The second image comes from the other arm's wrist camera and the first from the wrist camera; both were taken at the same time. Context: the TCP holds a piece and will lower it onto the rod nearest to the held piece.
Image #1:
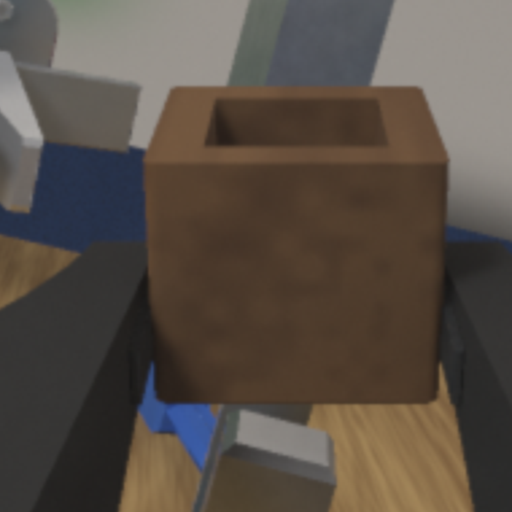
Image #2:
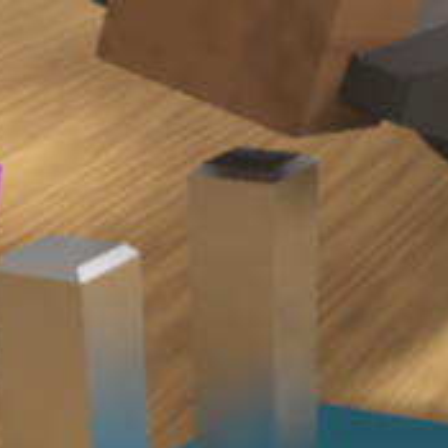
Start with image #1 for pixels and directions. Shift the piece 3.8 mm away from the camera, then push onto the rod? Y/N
No. That move goes the wrong way. Tilt the piece's top 14.3° right and 11.5° away from the camera, pivoting on its lower end. Shift the piece 3.8 mm toward the camera. Then slide it straight on.
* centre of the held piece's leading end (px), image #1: (296, 341)
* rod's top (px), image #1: (283, 437)
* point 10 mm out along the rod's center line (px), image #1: (314, 328)
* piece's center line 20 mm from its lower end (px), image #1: (296, 122)
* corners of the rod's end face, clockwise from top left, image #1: (241, 409), (326, 432), (328, 466), (236, 442)
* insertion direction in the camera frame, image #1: [-0.27, 0.95, 0.18]
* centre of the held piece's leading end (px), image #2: (241, 92)
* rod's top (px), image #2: (252, 158)
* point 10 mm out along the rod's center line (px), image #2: (251, 57)
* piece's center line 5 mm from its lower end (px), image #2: (256, 42)
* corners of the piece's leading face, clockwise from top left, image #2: (89, 55), (194, 51), (383, 127), (294, 140)
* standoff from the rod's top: 7.4 mm
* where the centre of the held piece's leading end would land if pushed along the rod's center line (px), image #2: (242, 168)
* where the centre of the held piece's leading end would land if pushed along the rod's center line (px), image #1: (274, 418)

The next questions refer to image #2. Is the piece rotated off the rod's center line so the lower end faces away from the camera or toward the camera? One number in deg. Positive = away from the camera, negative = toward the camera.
-1.7
